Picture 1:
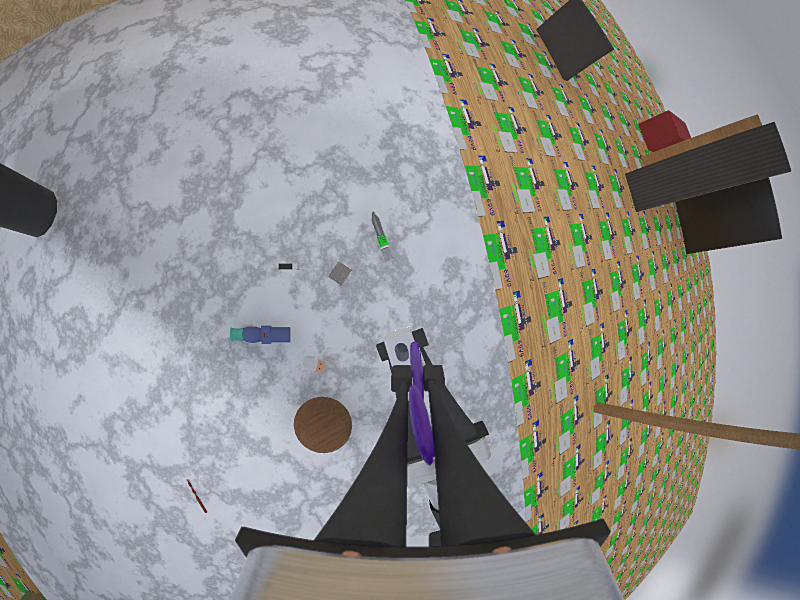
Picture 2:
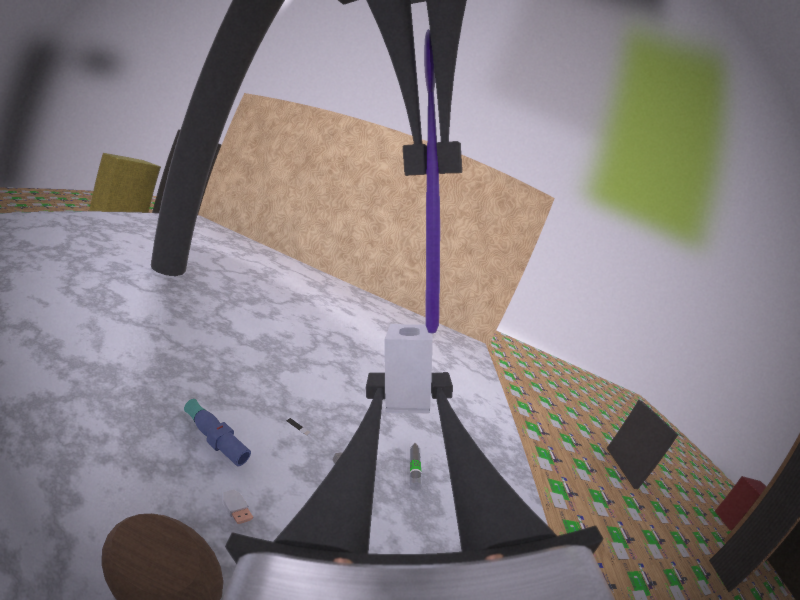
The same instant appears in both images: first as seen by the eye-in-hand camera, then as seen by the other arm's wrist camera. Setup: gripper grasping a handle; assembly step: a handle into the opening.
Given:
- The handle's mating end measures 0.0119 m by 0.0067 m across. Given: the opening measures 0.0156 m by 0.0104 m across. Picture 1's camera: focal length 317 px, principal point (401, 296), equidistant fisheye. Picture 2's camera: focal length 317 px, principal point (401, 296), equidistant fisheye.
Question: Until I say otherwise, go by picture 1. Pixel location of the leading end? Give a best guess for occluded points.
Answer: (415, 347)
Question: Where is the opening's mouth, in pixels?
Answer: (401, 352)
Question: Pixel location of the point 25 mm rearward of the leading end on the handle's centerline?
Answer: (415, 354)
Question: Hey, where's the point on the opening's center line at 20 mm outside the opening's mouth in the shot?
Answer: (401, 357)
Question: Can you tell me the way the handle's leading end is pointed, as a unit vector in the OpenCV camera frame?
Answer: [0.02, -0.03, 1.00]
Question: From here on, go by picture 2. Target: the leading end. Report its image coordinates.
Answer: (432, 331)
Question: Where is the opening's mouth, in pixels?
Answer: (409, 331)
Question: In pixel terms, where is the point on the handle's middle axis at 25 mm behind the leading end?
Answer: (432, 281)
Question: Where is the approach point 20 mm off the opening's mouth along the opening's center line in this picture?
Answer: (410, 291)
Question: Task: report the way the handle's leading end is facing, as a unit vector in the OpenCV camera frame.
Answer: [0.00, 0.98, 0.17]
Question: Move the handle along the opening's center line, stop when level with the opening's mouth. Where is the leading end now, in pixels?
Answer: (432, 331)
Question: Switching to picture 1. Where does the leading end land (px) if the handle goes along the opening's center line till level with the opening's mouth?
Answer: (415, 347)
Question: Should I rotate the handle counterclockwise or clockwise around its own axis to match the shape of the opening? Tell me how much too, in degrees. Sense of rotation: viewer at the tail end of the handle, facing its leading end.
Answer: 1° counterclockwise
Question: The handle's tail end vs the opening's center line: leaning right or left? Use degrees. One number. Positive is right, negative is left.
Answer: 0
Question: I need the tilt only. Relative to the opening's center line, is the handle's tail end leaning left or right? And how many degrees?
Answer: 0°
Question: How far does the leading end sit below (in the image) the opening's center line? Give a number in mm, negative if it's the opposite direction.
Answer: -3.6
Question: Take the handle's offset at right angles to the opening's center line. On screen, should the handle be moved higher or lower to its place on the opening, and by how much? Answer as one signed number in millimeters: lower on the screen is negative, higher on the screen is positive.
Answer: -3.6 mm
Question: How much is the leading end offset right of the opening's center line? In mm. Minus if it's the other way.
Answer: 10.6
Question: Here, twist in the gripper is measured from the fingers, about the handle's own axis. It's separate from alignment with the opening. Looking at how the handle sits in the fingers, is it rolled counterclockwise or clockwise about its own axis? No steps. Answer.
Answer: Counterclockwise
